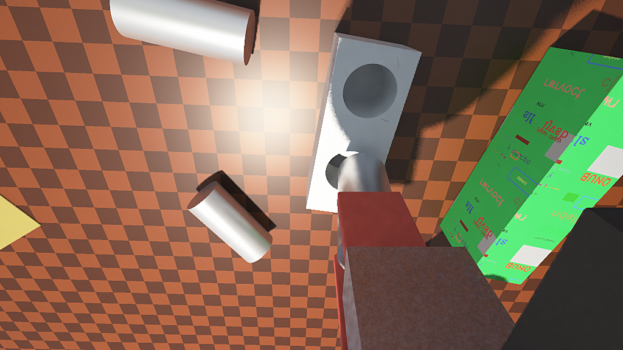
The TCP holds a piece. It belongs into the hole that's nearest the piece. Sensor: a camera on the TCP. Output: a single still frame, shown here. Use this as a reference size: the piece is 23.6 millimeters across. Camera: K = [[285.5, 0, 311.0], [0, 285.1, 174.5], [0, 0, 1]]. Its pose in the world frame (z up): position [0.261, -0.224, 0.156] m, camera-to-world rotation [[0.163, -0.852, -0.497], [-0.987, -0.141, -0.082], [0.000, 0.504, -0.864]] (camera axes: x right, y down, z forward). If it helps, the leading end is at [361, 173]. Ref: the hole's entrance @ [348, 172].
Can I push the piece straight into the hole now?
No. Swing the piece's rear end 5° right, pivoting on its leading end. Move the piece 6.1 mm left. Then guide it straight in.
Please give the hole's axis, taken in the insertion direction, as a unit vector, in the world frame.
[0.00, 0.00, -1.00]
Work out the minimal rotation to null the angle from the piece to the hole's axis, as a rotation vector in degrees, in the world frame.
[5, 2, 0]
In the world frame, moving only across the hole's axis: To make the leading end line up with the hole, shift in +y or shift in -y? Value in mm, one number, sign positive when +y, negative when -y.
5.6
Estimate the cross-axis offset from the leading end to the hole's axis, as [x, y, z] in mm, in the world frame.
[-2.5, 5.6, 0.0]
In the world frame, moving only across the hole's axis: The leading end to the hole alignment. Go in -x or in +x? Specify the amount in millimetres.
2.5 mm -x
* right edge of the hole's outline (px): [371, 166]
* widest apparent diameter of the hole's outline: 47 px
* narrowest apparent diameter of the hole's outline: 40 px
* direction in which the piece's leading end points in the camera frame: [0.08, -0.52, 0.85]
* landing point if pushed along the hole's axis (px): [360, 169]
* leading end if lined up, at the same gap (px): [349, 176]
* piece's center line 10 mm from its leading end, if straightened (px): [364, 184]
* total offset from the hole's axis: 6.1 mm
